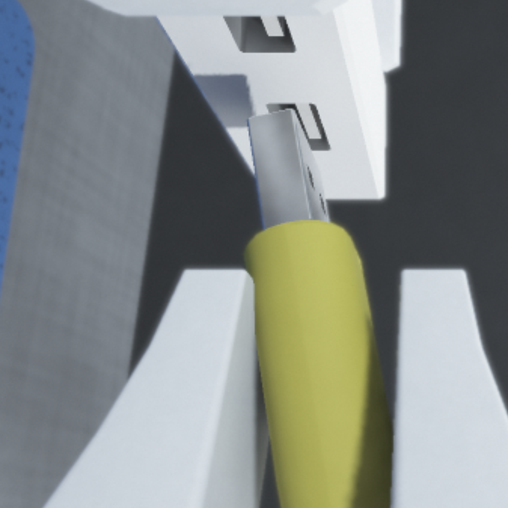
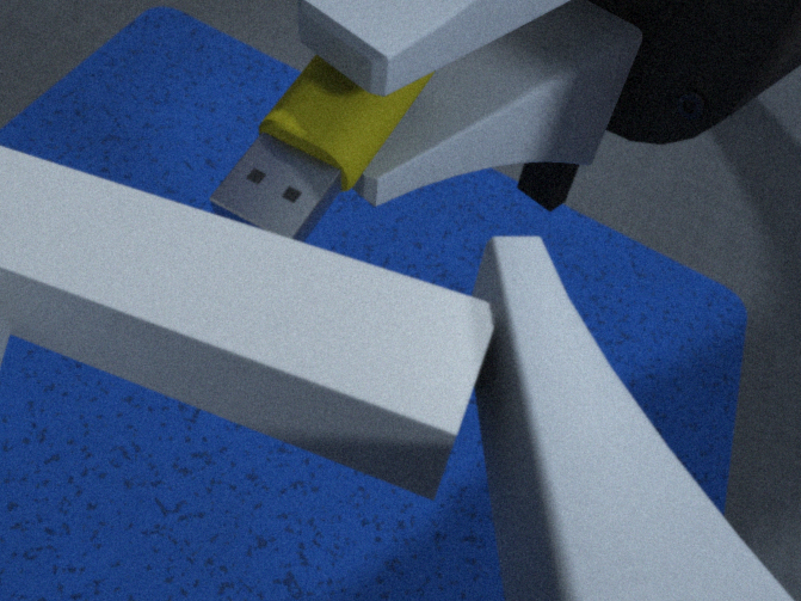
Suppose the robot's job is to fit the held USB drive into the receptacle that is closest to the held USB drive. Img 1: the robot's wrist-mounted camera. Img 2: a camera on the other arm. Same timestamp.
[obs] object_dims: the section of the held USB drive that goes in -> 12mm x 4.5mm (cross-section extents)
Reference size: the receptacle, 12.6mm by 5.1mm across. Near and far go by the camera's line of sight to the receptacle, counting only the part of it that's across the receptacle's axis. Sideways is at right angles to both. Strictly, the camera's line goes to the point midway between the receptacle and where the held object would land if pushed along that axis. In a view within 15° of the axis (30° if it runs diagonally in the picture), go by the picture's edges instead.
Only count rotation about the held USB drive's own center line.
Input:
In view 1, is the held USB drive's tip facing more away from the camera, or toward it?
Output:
Away
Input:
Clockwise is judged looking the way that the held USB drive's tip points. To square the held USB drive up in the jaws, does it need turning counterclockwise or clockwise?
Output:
Clockwise
